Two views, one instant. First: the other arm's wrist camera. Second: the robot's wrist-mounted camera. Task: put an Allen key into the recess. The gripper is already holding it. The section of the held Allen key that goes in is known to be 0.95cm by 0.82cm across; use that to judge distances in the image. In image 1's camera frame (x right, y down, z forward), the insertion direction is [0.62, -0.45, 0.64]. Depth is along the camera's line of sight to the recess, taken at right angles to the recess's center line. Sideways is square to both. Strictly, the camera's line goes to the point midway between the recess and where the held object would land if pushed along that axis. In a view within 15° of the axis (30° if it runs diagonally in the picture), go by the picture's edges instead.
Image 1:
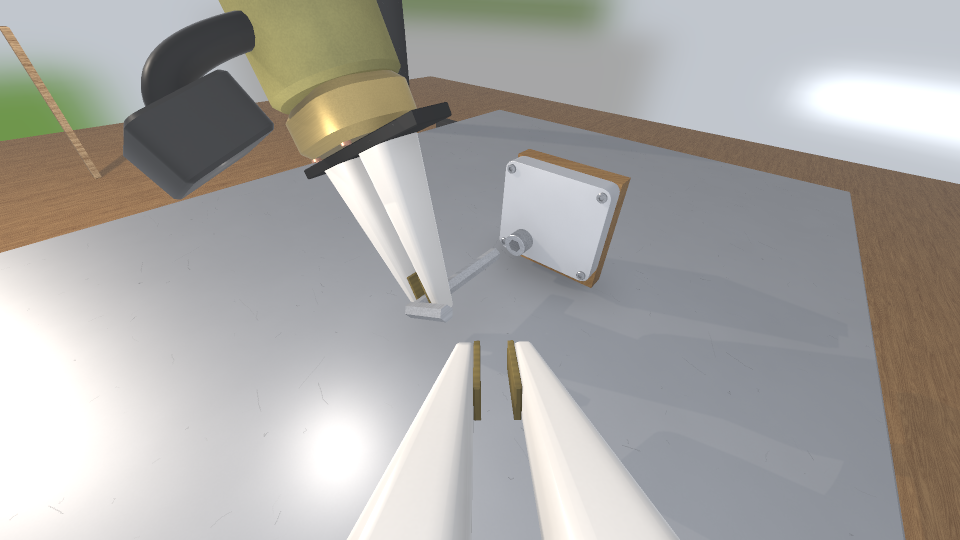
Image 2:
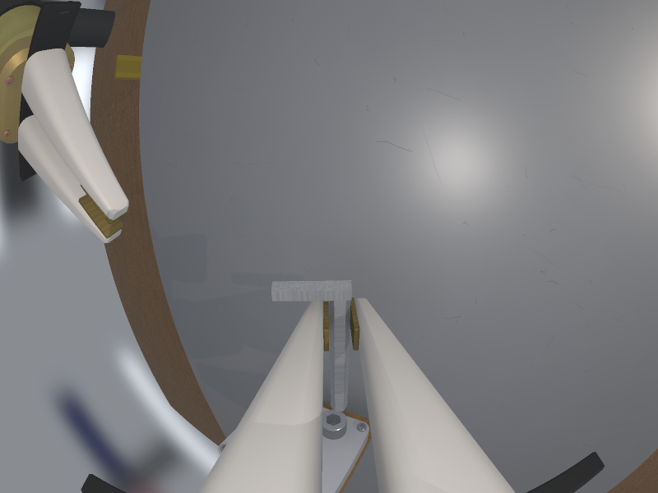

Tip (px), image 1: (495, 253)
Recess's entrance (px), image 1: (514, 245)
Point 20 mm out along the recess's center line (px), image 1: (498, 257)
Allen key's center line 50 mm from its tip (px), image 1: (449, 286)
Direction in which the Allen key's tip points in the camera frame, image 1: [0.62, -0.45, 0.64]
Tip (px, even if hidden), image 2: (338, 406)
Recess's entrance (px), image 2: (333, 419)
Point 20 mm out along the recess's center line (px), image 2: (333, 401)
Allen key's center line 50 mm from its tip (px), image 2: (339, 343)
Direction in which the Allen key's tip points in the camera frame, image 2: [0.02, 0.95, 0.33]
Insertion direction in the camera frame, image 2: [0.02, 0.95, 0.33]
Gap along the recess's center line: 0.0184 m
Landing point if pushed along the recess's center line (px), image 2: (338, 422)
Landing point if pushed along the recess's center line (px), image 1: (509, 242)

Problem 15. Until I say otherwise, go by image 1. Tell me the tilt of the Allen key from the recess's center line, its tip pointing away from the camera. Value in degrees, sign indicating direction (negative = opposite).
0.0

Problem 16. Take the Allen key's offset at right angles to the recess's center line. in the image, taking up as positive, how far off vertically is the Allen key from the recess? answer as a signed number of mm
+3.8 mm

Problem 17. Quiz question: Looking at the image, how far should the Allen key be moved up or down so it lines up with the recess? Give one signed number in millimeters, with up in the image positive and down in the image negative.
-3.8 mm

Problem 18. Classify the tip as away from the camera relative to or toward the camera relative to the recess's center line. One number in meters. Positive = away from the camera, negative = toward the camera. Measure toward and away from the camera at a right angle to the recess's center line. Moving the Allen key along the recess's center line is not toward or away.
0.0019

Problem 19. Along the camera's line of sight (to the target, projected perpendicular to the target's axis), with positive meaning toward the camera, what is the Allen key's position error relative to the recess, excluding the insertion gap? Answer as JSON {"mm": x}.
{"mm": -1.9}

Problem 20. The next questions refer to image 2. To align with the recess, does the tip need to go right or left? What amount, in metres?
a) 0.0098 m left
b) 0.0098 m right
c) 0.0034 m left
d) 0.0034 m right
c

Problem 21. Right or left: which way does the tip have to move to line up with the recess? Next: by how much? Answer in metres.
Left, 0.0034 m
